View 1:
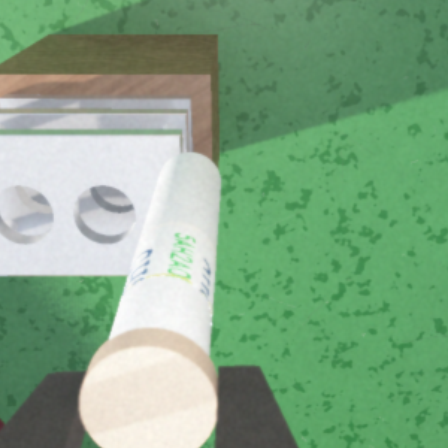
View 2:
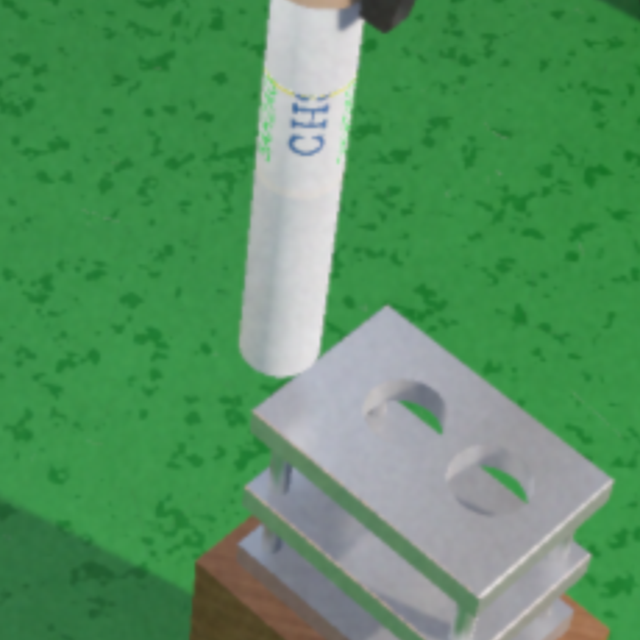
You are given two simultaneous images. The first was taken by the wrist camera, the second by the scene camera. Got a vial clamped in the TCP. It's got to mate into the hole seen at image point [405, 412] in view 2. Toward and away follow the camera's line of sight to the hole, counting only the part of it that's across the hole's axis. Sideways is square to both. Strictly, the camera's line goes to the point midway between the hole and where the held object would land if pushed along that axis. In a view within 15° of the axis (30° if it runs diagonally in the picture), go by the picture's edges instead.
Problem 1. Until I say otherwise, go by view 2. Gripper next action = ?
Shift the vial 29.2 mm right and 4.9 mm to the near side. Then guide it straight in.
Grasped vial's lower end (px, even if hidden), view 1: [190, 181]
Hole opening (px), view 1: [104, 215]
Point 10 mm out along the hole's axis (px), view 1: [99, 226]
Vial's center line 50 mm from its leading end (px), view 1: [178, 245]
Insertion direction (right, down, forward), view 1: [-0.03, -0.41, 0.91]
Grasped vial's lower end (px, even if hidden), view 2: [278, 347]
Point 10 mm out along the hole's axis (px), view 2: [410, 385]
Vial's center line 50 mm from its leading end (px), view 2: [296, 195]
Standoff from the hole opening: 9.9 mm
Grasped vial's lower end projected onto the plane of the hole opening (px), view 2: [275, 375]
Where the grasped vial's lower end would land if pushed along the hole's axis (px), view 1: [192, 171]
